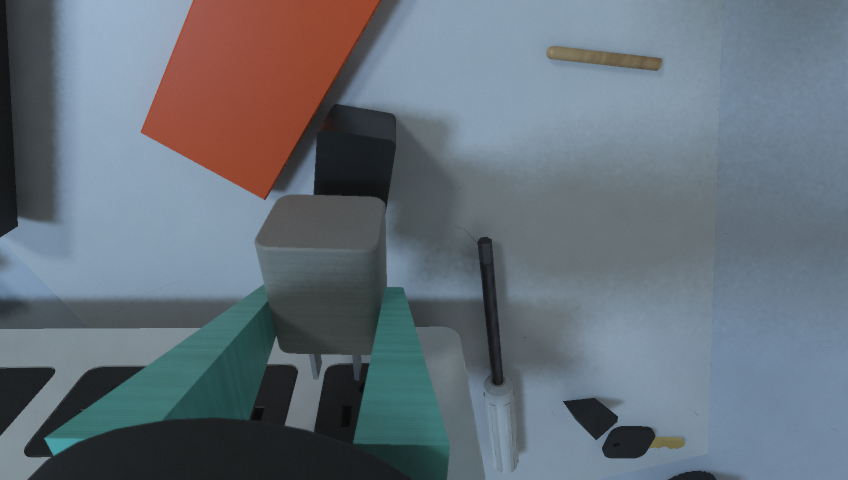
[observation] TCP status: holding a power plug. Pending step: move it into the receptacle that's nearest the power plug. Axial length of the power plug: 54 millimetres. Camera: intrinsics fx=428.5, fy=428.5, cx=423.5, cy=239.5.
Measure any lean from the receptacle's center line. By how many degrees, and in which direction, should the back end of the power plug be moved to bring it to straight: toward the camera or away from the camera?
5°, away from the camera
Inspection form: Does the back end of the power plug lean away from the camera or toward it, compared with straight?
The back end leans 5° toward the camera.
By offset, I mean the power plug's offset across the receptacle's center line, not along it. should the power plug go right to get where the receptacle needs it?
yes
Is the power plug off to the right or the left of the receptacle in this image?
The left
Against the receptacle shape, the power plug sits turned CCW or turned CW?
CW
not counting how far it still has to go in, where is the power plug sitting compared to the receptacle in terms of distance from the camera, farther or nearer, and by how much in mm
farther, 8.0 mm
